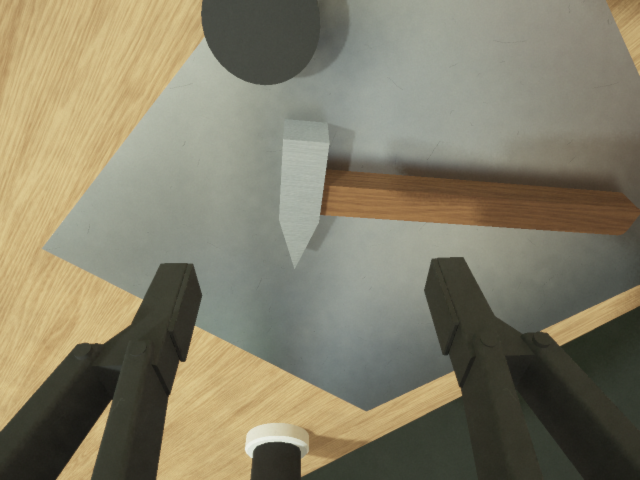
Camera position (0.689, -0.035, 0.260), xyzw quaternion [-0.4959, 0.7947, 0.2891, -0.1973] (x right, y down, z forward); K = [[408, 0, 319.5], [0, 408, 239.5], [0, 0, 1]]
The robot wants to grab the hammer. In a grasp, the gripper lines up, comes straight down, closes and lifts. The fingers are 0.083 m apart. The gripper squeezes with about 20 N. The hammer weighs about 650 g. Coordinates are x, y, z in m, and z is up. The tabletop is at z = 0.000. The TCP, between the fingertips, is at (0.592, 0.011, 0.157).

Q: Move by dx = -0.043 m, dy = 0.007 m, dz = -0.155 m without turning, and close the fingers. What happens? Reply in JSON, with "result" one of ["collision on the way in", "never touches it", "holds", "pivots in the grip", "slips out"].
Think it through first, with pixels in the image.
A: Open fingertips: (269, 162) and (385, 160)
Their height above the table: 0.002 m
Way in: clear.
The fingers overlap it by 0.027 m from their tips.
Width at the pads: 0.031 m
Once gripped, the pads press on it about 5° from head-on.
Weight: about 650 g
Center of mass: (324, 190), 0.019 m horizontally from the middle of where it's gripped
The pads can hold that.
Answer: {"result": "holds"}
